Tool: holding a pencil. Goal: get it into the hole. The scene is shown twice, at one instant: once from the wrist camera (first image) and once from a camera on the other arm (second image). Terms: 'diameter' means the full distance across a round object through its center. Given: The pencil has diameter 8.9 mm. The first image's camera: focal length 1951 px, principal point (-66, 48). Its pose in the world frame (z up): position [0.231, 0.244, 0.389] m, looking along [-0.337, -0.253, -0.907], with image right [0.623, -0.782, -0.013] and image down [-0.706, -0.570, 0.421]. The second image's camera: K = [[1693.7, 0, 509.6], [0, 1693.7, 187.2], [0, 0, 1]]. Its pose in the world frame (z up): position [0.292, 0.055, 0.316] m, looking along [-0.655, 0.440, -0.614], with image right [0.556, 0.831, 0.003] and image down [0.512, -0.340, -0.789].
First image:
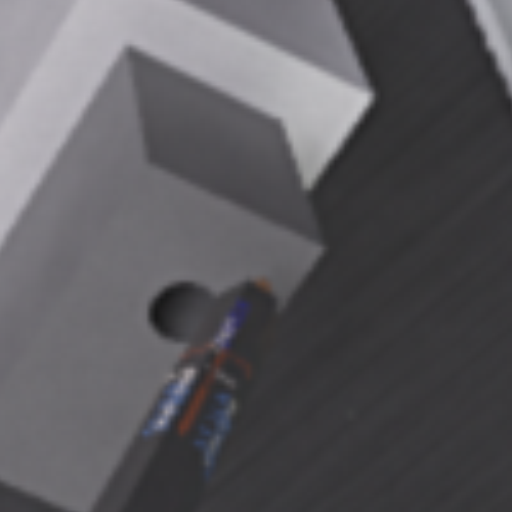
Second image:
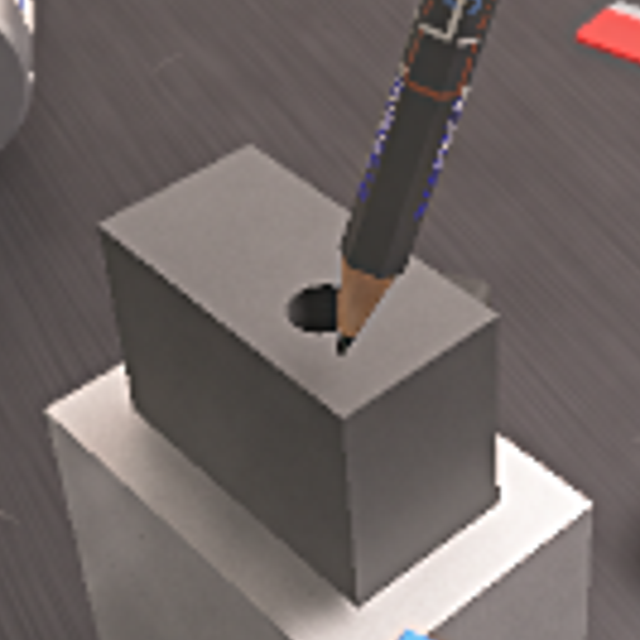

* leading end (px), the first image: (265, 280)
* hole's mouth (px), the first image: (184, 312)
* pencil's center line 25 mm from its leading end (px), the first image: (234, 339)
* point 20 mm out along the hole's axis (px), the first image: (200, 398)
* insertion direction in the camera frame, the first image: [0.01, -0.42, 0.91]
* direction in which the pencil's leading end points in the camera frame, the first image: [0.31, -0.18, 0.93]
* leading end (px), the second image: (340, 353)
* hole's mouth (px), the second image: (322, 308)
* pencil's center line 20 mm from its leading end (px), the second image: (385, 220)
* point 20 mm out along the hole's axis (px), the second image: (312, 192)
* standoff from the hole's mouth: 3 mm
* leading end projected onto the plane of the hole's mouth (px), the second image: (342, 369)
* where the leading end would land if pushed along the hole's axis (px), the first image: (262, 269)
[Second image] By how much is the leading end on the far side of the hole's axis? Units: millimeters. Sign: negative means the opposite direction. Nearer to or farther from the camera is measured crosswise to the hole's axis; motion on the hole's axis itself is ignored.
-12
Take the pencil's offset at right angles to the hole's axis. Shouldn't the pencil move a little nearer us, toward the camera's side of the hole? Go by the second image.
No
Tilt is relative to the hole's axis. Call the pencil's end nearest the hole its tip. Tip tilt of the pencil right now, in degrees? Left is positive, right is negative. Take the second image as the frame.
+20°
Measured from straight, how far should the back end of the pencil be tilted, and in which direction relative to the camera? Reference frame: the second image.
10°, toward the camera
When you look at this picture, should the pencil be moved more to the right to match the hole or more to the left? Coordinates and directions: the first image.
left
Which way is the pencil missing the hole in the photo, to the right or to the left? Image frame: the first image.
It's missing it to the right.
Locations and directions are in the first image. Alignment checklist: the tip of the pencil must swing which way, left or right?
left
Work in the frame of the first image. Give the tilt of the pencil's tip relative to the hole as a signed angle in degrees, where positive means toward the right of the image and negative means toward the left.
+13°
